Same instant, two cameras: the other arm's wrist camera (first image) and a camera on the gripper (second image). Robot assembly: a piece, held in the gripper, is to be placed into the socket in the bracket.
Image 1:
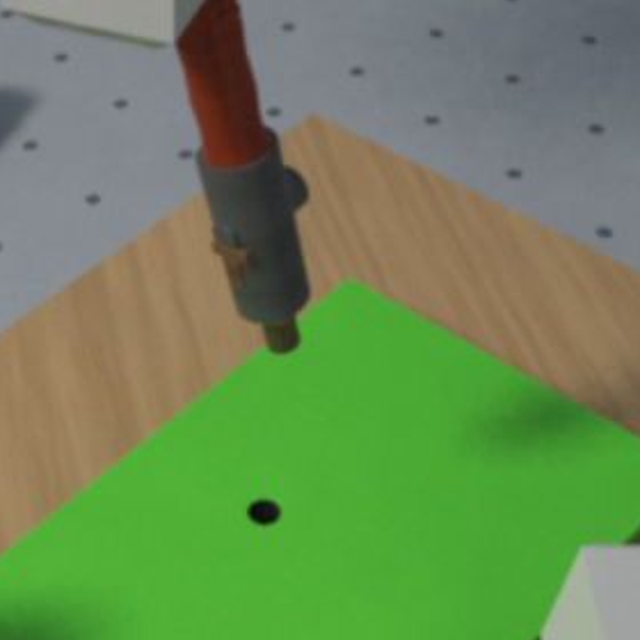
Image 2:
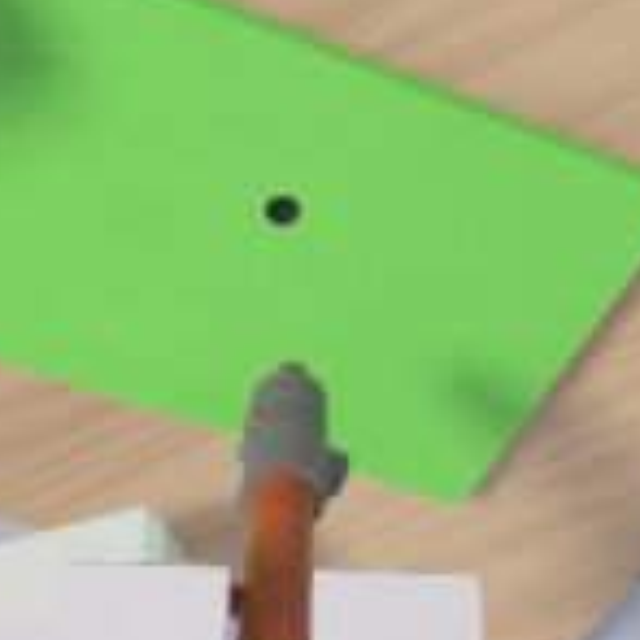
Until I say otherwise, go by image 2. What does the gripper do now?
Swing the piece's back end 14° away from the camera, pivoting on its tip. Move the piece 0.0014 m left and 0.0006 m toward the camera. Then guide it straight in.
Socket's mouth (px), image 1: (264, 512)
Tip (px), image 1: (283, 343)
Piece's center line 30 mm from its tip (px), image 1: (220, 85)
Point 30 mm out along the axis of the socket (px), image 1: (275, 328)
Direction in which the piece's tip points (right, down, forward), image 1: [0.28, 0.62, 0.73]
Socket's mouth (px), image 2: (282, 210)
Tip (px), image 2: (291, 376)
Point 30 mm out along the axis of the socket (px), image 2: (276, 391)
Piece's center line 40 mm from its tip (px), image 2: (274, 607)
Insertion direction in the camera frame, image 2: [0.04, -0.78, 0.63]
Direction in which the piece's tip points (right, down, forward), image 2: [0.06, -0.61, 0.79]
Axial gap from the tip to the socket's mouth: 0.0269 m
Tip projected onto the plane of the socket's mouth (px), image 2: (295, 215)
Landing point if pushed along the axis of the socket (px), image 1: (272, 505)
